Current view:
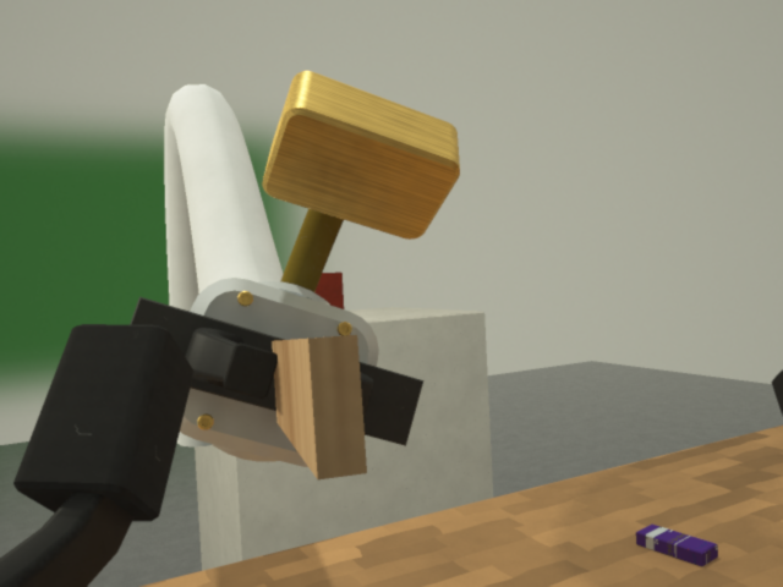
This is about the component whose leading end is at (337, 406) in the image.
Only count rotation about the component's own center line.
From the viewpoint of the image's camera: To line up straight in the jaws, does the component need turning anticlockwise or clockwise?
Clockwise
